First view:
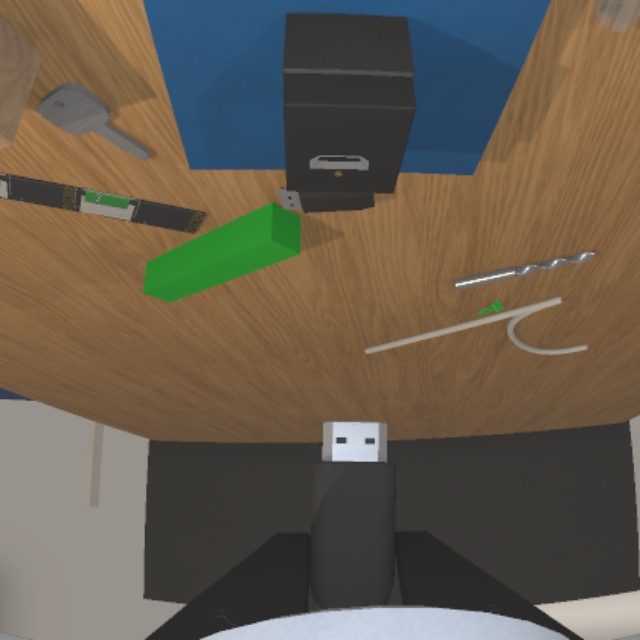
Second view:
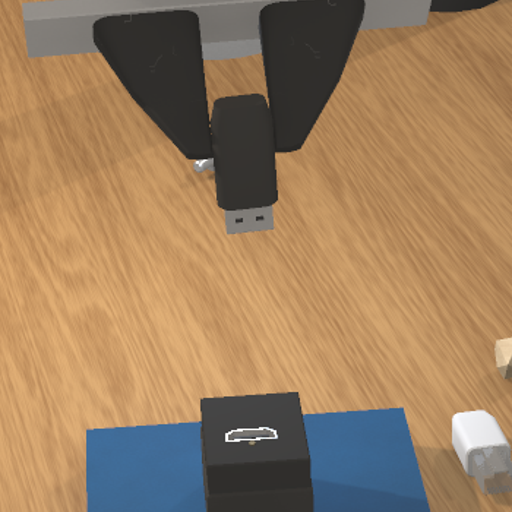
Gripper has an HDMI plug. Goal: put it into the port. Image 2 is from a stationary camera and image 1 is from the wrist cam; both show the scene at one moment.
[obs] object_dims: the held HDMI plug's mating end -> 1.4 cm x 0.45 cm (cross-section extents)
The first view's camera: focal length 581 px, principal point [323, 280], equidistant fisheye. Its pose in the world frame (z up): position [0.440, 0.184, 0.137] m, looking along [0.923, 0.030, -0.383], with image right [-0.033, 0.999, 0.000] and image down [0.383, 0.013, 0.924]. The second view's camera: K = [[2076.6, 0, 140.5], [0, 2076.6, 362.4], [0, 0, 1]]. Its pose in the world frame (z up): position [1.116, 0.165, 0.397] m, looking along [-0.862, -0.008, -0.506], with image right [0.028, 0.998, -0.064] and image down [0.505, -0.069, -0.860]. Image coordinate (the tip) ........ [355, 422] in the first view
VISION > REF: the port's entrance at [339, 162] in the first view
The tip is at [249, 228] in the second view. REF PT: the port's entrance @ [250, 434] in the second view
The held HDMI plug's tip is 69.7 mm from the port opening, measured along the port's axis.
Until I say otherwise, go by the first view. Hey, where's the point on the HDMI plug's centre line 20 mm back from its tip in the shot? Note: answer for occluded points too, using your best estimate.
[353, 513]
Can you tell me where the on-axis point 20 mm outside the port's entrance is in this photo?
[340, 227]
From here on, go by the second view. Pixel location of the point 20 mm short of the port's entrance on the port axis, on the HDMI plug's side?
[248, 379]
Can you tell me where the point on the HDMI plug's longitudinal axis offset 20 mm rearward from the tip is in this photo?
[244, 167]
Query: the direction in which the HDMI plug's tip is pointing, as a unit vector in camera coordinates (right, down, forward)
[0.10, 0.86, 0.50]
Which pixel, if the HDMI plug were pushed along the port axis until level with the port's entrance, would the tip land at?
[258, 427]
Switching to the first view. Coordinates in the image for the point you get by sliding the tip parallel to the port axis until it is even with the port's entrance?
[349, 155]
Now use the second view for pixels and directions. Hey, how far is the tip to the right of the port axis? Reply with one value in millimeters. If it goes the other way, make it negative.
2
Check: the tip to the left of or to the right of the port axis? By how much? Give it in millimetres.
2 mm right
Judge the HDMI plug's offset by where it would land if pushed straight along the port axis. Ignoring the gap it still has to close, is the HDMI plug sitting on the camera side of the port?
No
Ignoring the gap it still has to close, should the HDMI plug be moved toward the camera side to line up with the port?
Yes
